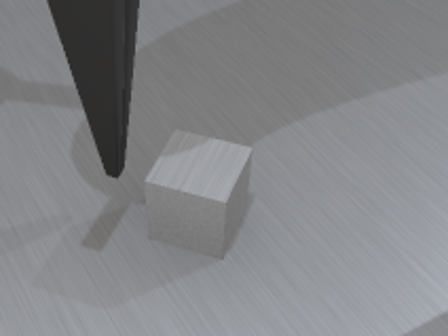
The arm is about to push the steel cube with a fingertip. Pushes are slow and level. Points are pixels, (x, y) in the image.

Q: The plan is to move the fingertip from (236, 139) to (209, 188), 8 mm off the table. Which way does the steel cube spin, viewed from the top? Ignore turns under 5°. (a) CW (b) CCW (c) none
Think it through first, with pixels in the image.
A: In the image, it goes mostly down.
The center of mass is at (198, 194). Projected to the push's height, it's at (198, 208).
The push's line passes through the center of mass.
Pushing down, through the center of mass, slides it with almost no turn.
Answer: c
